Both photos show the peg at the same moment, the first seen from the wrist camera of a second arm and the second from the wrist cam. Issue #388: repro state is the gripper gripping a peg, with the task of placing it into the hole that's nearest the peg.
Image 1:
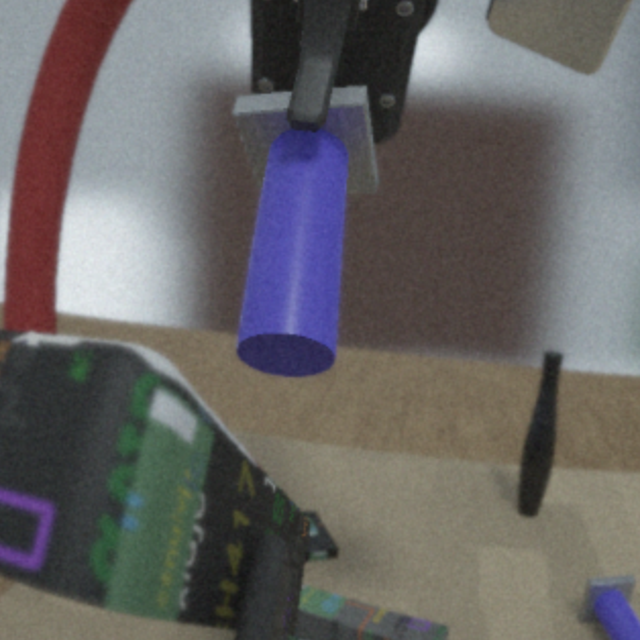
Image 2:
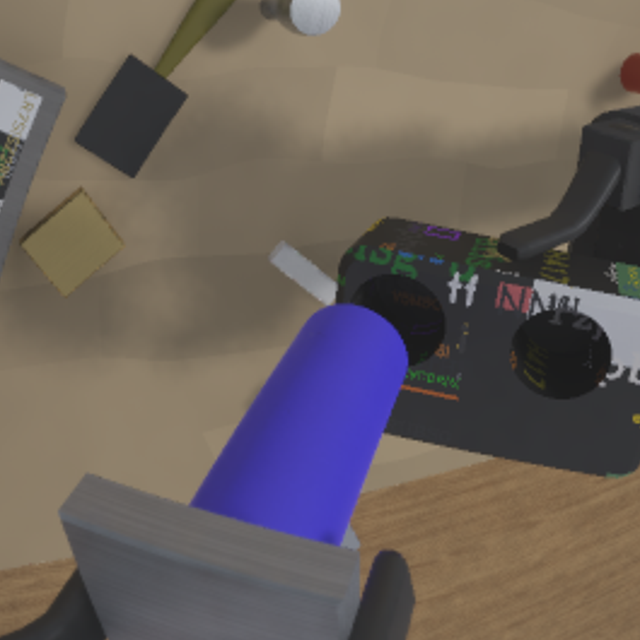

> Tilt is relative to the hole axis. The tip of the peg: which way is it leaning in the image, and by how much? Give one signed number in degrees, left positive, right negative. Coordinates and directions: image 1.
-5.4°
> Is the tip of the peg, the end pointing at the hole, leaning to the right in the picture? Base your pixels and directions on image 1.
Yes
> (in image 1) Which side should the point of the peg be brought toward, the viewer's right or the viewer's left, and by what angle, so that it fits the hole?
The viewer's left, 5.4°
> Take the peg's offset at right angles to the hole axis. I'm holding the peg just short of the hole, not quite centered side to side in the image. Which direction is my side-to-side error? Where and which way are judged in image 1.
Rightward.
